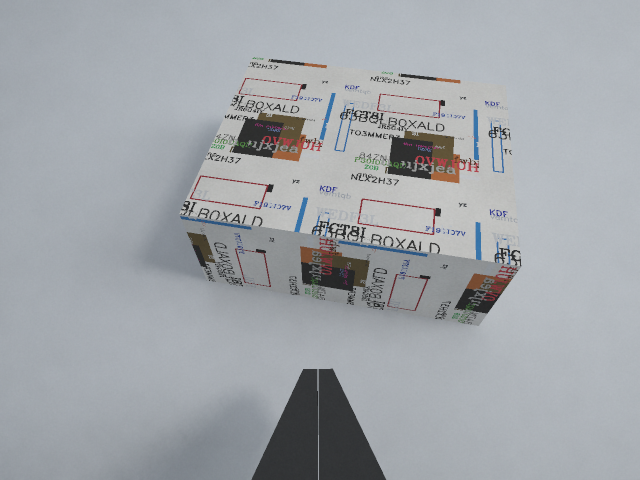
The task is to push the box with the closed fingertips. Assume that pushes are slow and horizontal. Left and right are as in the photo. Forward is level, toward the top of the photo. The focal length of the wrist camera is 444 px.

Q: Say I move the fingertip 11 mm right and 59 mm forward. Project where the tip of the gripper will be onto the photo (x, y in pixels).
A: (350, 218)

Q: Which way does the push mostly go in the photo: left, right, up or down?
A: up

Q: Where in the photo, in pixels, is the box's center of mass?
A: (357, 181)

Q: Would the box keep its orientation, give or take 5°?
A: Yes
